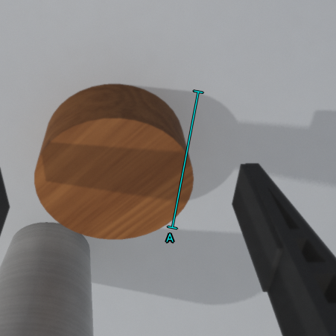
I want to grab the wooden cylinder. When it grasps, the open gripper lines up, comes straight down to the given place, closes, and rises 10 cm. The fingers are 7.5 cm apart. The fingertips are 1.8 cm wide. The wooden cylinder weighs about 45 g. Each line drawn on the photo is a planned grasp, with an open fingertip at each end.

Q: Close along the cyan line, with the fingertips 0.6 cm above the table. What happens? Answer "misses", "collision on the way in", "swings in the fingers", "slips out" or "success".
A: slips out
